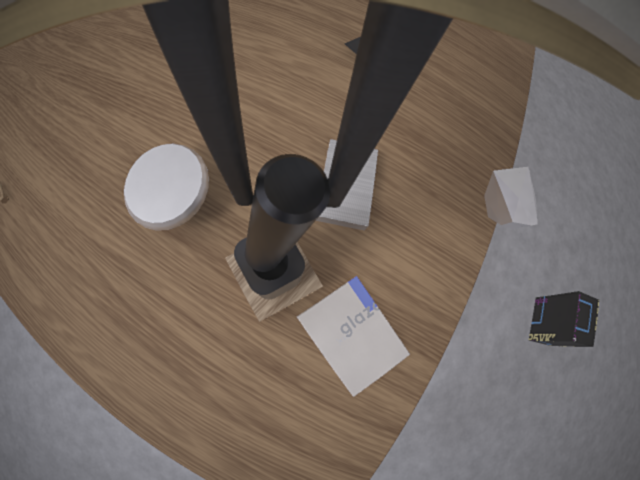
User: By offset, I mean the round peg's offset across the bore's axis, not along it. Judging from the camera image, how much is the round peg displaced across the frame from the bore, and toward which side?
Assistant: 3.4 mm toward the left

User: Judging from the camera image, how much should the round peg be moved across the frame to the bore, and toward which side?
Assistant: 3.4 mm toward the right

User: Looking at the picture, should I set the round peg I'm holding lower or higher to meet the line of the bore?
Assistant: lower

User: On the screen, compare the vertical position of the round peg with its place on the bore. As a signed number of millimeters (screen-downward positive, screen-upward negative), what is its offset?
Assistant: -2.5 mm

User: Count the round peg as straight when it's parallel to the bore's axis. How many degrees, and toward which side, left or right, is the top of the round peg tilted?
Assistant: 8.9 degrees, right

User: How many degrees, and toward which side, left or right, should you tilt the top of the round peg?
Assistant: 8.9 degrees, left
